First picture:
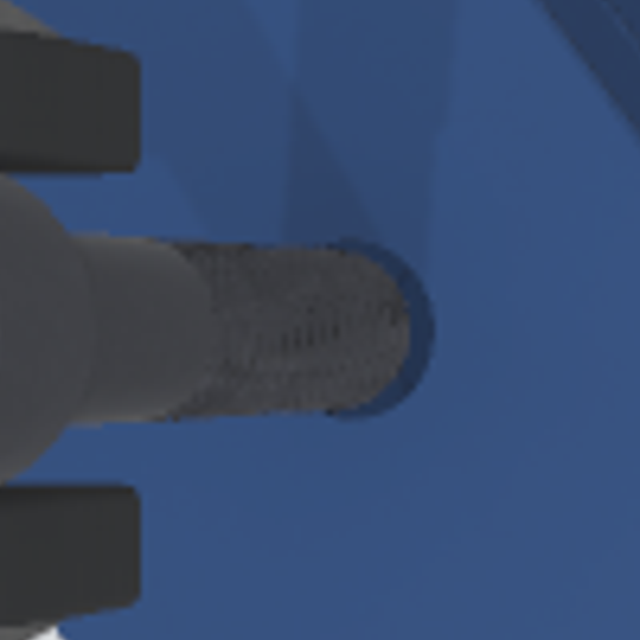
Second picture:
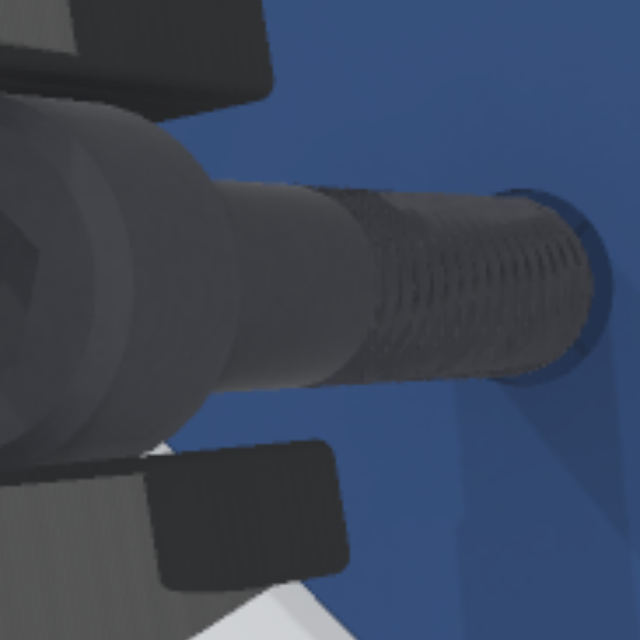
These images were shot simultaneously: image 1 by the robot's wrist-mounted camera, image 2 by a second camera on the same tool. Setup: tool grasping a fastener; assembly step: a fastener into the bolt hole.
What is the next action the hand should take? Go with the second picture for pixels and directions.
It's lined up and straight, so push it straight in.
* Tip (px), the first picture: (339, 330)
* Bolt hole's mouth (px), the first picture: (351, 330)
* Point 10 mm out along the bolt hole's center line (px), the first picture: (277, 330)
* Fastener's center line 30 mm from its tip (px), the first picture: (82, 329)
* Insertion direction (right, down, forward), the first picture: [0.25, -0.01, 0.97]
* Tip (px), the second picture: (514, 287)
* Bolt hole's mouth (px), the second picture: (521, 287)
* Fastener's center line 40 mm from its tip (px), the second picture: (104, 286)
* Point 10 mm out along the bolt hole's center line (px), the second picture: (439, 287)
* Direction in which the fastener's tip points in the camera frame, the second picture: [0.25, 0.00, 0.97]
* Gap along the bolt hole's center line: 1.3 mm
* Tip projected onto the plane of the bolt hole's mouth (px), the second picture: (524, 287)
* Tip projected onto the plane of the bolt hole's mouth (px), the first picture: (348, 330)
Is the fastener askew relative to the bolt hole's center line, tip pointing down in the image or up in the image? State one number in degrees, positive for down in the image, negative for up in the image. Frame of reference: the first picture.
0
